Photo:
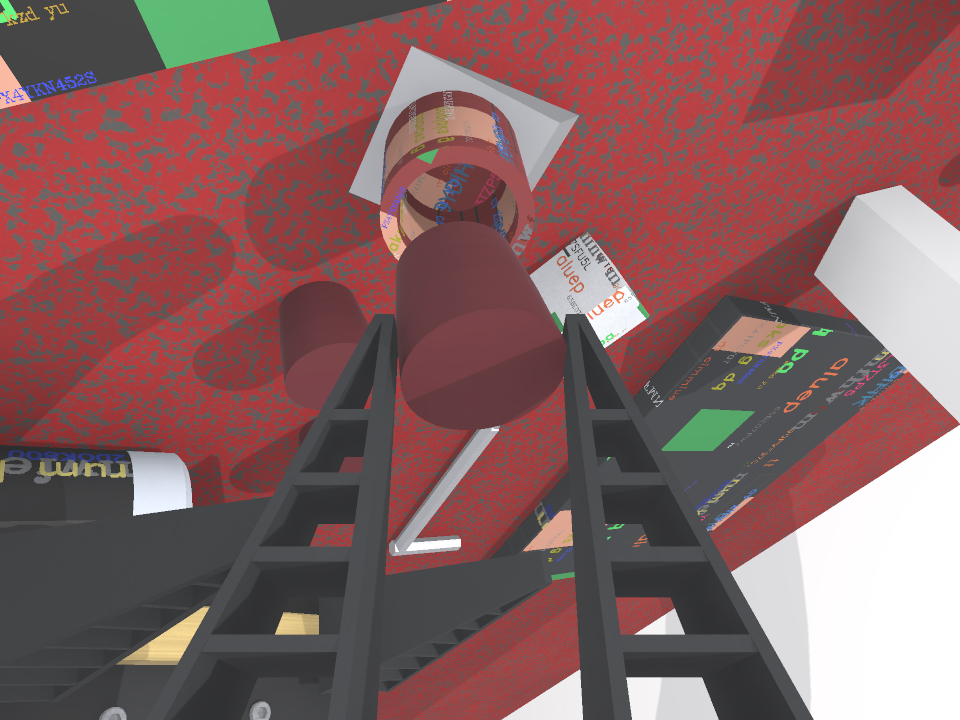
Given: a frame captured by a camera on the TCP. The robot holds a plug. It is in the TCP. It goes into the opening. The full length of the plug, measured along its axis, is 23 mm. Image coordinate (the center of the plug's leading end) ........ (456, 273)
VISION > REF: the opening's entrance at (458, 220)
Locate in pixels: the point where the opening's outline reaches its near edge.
(453, 163)
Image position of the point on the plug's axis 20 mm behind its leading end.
(481, 358)
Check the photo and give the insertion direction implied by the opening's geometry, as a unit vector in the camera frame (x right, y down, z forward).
[-0.08, -0.67, 0.74]
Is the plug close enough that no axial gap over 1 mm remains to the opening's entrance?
No
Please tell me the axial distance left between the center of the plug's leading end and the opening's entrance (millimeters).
19 mm
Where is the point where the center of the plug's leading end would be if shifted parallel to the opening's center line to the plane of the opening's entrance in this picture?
(450, 214)
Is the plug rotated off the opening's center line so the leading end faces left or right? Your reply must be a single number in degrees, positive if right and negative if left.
-7
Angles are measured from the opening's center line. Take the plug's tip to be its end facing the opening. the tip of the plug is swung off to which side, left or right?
left
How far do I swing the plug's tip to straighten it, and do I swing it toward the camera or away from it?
3°, away from the camera
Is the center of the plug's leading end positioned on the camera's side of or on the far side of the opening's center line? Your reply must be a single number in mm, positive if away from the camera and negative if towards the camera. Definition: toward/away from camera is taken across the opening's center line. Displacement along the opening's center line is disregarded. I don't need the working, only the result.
-1
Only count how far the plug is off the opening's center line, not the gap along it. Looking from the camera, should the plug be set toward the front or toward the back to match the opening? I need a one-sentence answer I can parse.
It should be set toward the back.
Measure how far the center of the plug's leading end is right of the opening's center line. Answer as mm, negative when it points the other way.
-1
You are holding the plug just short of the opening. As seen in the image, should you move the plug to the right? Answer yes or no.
Yes
